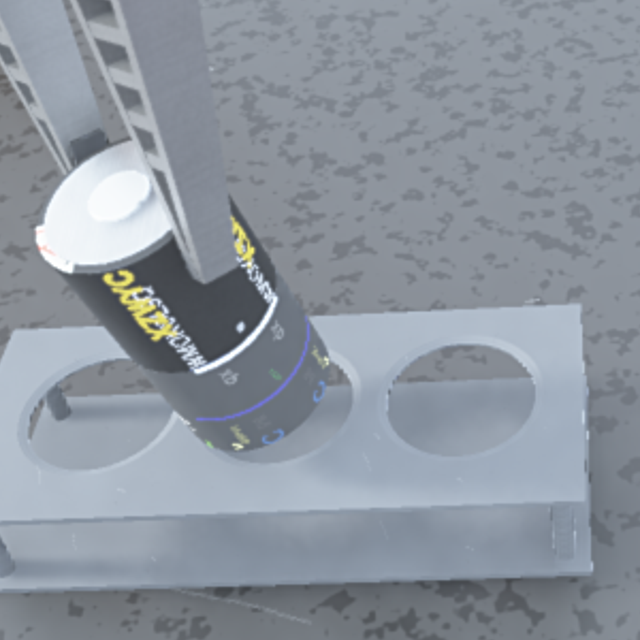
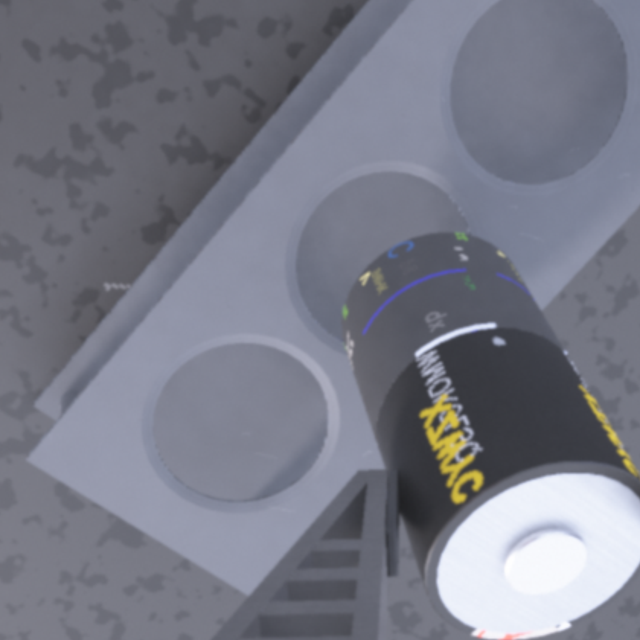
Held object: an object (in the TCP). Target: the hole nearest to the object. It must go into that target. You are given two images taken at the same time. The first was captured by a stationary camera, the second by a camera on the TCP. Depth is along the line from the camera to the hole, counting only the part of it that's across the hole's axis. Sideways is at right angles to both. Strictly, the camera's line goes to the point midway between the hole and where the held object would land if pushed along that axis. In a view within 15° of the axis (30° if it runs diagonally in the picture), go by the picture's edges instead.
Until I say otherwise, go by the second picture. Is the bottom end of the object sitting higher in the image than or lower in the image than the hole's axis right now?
Lower
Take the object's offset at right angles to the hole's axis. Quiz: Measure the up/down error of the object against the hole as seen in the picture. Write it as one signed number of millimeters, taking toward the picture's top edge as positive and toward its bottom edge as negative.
-5.5 mm
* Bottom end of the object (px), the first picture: (257, 384)
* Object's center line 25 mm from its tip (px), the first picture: (207, 316)
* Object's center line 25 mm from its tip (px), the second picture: (472, 400)
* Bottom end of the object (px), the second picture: (433, 316)
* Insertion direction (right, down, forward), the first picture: [0.09, 0.74, 0.67]
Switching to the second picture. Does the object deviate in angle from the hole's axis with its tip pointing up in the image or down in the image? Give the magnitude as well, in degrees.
13° up
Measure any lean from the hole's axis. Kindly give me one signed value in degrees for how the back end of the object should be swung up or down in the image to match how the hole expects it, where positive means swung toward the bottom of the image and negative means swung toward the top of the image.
-13°
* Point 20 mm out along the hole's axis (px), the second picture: (414, 299)
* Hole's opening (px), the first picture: (278, 402)
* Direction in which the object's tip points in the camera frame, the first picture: [0.26, 0.62, 0.74]
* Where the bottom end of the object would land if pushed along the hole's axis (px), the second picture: (413, 291)
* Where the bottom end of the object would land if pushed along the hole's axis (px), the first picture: (271, 428)
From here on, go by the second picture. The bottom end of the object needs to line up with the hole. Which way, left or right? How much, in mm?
5.0 mm left
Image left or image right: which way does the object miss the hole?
Image right
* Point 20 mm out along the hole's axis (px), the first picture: (259, 340)
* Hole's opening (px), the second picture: (386, 265)
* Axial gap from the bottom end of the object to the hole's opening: 14.1 mm
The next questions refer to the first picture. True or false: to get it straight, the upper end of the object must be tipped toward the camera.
False
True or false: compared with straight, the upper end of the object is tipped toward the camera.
True
